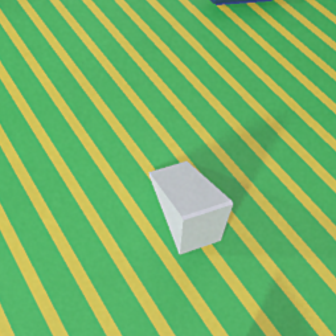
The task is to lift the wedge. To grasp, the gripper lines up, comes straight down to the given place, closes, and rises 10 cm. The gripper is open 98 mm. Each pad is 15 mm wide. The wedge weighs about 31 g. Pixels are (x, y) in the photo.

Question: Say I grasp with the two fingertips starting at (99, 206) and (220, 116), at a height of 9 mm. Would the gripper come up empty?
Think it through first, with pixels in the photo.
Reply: Way in: clear.
The fingers overlap it by 2 mm from their tips.
They only catch its edge, so the first finger pushes it aside.
Answer: Yes.
